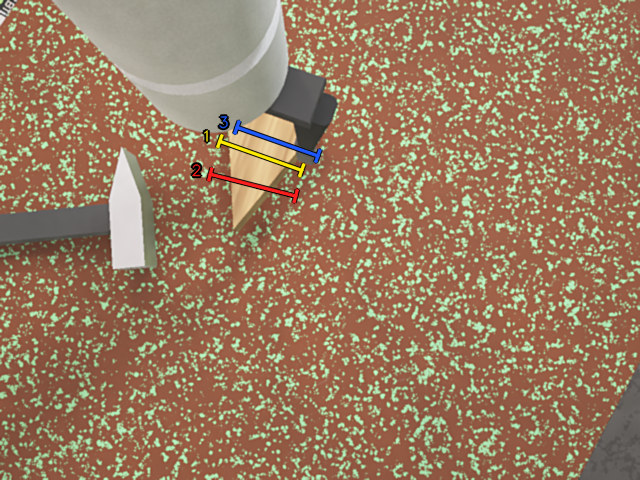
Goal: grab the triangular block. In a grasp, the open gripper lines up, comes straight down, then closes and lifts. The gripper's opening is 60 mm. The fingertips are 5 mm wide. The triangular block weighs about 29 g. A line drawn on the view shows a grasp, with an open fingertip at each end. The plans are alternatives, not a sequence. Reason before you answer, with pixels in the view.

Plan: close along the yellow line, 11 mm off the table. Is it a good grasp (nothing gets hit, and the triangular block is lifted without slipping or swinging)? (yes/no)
Open fingertips: [219, 141] and [301, 170]
Way in: clear.
The fingers overlap it by 7 mm from their tips.
Width at the pads: 43 mm
Once gripped, the pads press on it about 20° from head-on.
Weight: about 29 g
Center of mass: [261, 154], 2 mm horizontally from the middle of where it's gripped
The pads can hold that.
Answer: yes

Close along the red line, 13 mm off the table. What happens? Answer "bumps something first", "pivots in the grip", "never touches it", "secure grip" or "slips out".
Open fingertips: [210, 174] and [295, 196]
Way in: clear.
The fingers overlap it by 5 mm from their tips.
Width at the pads: 26 mm
Once gripped, the pads press on it about 20° from head-on.
Weight: about 29 g
Center of mass: [261, 154], 23 mm horizontally from the middle of where it's gripped
The pads can hold that.
Answer: secure grip
